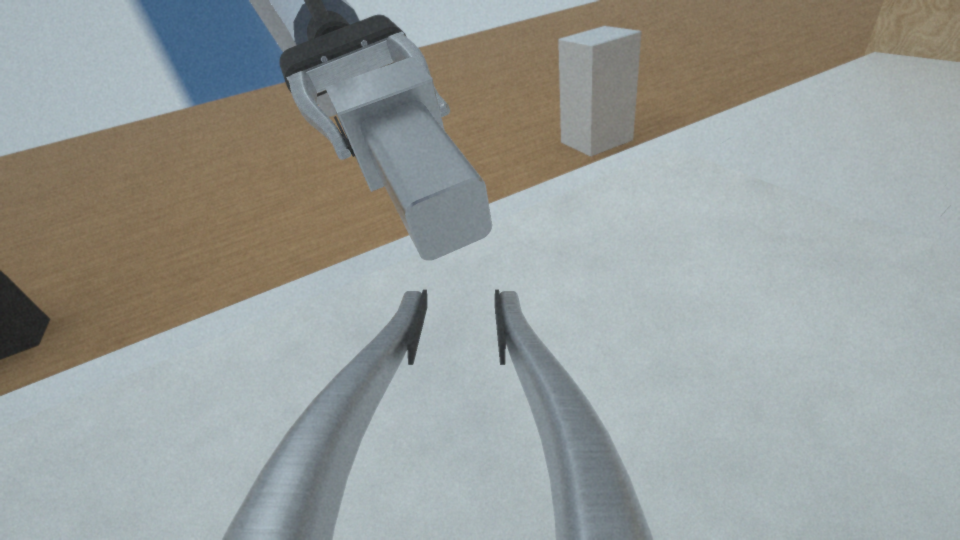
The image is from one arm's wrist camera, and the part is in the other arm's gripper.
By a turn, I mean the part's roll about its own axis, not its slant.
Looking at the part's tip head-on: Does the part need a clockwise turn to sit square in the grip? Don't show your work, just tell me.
No
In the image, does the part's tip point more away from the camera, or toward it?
Toward
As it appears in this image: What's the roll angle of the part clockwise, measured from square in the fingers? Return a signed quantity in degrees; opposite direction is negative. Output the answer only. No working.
2
